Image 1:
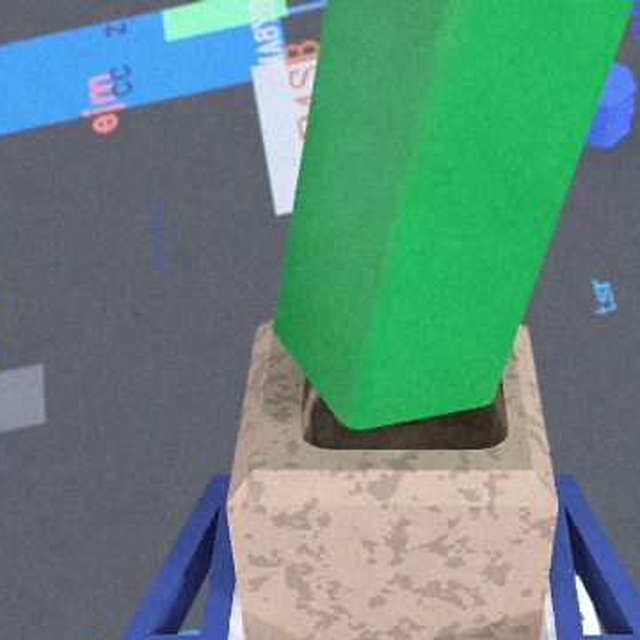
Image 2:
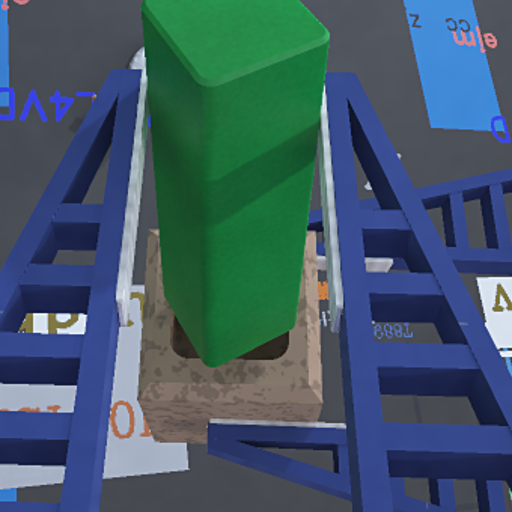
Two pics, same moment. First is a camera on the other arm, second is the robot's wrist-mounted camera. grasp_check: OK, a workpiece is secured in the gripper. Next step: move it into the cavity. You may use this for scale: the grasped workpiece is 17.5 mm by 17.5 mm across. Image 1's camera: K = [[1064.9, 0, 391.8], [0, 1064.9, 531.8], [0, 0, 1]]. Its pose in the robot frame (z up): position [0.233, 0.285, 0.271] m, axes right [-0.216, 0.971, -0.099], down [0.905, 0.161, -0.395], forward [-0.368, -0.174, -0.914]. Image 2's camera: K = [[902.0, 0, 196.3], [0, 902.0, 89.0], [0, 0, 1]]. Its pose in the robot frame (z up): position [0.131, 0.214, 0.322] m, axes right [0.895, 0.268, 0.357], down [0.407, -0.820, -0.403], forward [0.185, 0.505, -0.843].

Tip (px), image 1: (381, 367)
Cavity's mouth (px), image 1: (403, 387)
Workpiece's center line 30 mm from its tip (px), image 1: (458, 67)
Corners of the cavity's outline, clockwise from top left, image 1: (309, 333), (496, 333), (511, 449), (297, 449)
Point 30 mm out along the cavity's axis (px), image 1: (406, 86)
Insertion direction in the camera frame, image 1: [0.00, 0.73, 0.68]
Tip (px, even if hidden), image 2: (228, 308)
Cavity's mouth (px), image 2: (229, 300)
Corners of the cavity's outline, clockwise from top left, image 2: (174, 245), (287, 246), (289, 360), (168, 358)
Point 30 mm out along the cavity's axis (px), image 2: (226, 231)
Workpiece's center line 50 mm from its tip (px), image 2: (232, 105)
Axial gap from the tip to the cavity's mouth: 2.4 mm
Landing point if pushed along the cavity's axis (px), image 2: (229, 313)
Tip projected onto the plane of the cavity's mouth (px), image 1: (382, 387)
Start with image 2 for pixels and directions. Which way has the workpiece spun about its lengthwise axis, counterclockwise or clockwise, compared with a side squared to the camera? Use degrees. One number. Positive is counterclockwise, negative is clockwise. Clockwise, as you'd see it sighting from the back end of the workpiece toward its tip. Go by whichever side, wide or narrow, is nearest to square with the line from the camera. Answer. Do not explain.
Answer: 30
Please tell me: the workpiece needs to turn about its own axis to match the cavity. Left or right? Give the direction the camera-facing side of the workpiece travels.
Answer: Left
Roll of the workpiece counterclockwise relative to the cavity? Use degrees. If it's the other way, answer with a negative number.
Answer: 30
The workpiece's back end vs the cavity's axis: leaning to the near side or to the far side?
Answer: Far side
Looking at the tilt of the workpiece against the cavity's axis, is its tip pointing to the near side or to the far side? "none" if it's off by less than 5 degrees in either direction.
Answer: Near side
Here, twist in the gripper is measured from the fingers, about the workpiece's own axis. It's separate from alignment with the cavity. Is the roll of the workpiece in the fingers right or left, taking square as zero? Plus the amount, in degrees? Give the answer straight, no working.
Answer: Right, 30 degrees
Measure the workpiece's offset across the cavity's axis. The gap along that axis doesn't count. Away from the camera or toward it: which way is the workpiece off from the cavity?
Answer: toward
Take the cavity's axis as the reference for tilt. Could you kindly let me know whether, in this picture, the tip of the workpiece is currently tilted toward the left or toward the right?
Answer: The tip is tilted toward the left.
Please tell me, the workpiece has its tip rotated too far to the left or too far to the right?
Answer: Too far to the left.
